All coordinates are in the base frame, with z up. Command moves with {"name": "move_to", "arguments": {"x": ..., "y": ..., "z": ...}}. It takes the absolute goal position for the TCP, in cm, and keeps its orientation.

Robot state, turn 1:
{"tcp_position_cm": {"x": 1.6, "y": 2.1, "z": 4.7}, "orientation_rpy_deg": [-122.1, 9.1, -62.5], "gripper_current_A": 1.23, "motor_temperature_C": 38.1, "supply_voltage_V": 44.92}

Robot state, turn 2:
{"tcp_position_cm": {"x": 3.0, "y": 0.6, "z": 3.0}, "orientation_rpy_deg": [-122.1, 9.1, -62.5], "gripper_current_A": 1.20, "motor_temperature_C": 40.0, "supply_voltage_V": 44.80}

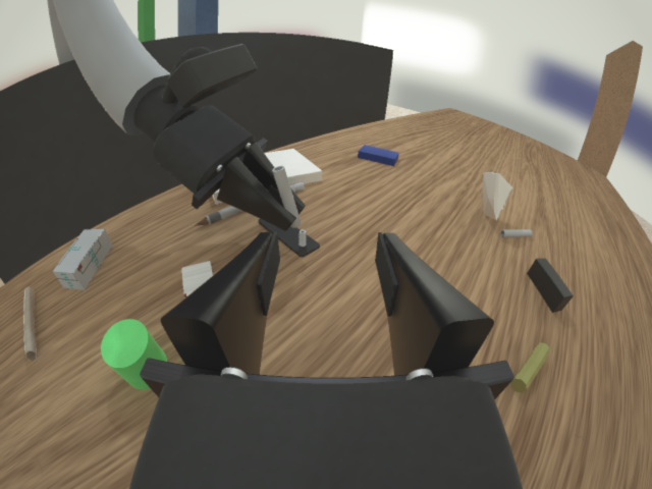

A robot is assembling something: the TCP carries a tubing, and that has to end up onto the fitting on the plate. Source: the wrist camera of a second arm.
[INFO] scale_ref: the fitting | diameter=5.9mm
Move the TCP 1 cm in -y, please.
{"name": "move_to", "arguments": {"x": 3.0, "y": -0.4, "z": 3.0}}
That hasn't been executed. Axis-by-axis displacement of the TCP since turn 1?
{"x": 1.4, "y": -1.5, "z": -1.7}
